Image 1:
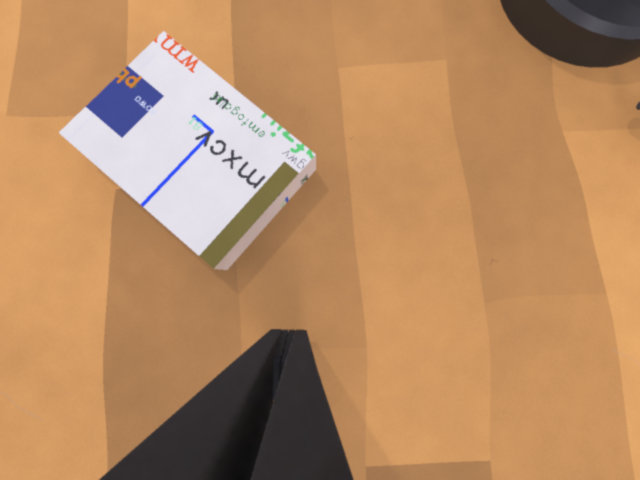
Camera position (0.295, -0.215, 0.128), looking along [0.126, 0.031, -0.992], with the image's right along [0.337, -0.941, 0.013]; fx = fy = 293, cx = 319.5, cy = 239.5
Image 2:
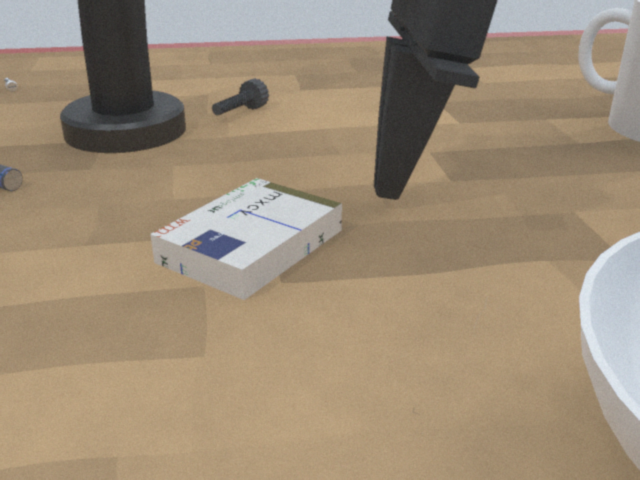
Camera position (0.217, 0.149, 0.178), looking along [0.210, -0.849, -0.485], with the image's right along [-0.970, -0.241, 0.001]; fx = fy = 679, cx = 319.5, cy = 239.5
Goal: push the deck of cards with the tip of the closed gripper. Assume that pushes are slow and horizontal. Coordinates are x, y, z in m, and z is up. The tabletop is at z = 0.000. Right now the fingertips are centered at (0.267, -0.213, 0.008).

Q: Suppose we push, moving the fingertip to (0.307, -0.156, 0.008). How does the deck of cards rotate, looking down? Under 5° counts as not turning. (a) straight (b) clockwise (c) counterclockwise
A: b

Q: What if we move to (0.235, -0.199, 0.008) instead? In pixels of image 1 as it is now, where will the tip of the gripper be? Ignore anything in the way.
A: (226, 411)
